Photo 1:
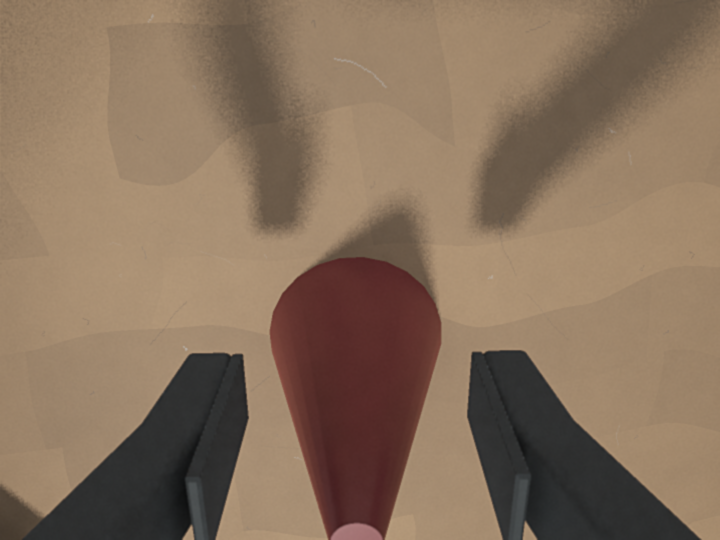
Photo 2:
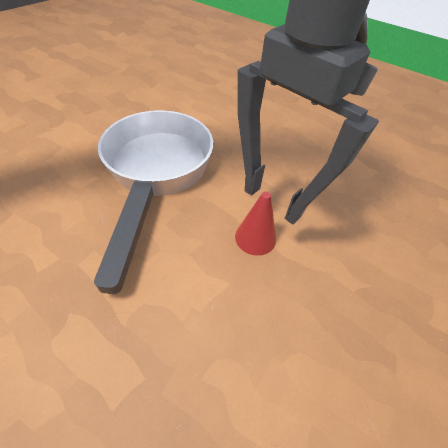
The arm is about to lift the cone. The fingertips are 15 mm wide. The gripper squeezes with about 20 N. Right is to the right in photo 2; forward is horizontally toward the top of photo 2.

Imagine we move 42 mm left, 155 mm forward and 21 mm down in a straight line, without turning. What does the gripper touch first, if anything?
Nothing
